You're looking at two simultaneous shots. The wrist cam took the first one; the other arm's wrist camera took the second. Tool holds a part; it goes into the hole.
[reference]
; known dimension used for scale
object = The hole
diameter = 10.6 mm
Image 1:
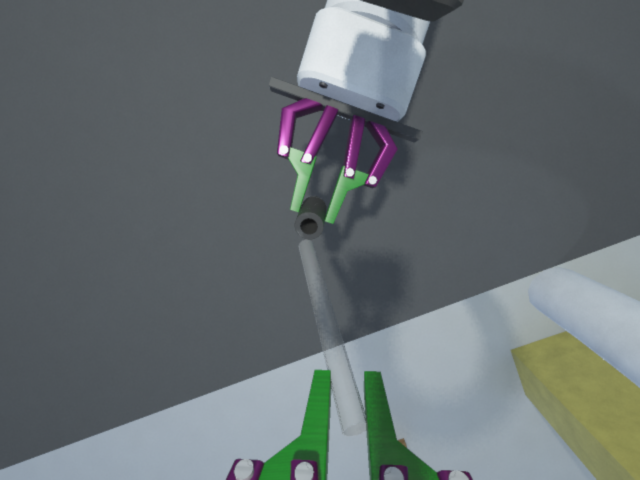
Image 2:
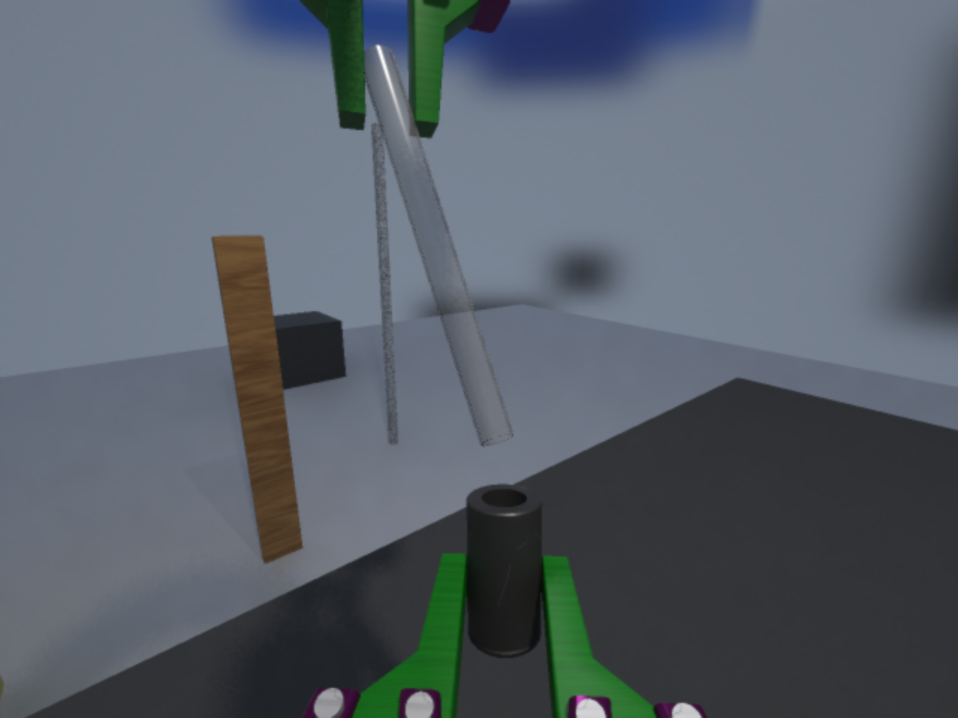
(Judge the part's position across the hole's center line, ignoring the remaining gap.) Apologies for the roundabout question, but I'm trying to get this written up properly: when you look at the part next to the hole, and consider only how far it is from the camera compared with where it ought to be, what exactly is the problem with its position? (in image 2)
It's too far from the camera
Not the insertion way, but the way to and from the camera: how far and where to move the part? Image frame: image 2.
7.0 mm closer to the camera
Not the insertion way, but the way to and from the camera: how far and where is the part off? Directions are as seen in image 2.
7.0 mm too far from the camera
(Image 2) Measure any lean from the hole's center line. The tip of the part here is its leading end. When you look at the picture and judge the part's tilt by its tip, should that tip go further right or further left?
The tip should go further left.
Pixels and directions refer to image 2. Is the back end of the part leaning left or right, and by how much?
Left, 17°
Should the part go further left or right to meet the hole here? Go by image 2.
right
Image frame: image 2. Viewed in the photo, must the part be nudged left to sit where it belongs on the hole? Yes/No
No
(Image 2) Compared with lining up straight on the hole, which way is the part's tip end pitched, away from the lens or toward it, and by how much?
Toward the lens, 4°
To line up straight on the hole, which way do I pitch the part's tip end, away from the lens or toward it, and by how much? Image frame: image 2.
Away from the lens, 4°
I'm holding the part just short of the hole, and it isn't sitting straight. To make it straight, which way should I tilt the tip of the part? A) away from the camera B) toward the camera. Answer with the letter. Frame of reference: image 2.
A
